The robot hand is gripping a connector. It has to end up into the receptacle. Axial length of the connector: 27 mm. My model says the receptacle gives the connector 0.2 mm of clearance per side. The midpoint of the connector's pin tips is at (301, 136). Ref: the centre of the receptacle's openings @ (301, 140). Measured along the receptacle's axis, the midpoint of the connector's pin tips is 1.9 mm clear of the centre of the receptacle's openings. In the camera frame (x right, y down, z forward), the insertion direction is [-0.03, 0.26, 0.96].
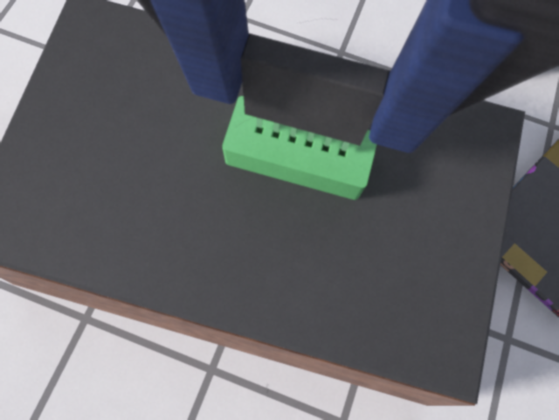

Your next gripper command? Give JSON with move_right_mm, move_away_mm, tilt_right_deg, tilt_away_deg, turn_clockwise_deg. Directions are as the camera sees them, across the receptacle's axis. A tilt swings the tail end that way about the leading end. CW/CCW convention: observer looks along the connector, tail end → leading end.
{"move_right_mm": 0.0, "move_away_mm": -0.1, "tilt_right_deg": 0, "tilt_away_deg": 0, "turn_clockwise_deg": 0}

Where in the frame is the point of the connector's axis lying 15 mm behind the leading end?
(308, 101)

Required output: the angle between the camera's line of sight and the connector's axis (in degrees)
24

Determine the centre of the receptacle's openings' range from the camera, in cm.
10.5 cm

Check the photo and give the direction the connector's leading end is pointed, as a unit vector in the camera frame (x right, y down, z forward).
[-0.04, 0.27, 0.96]

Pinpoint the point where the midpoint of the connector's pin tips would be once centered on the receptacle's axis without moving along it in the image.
(301, 137)

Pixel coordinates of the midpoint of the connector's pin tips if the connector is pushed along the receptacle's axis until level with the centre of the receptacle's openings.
(301, 140)
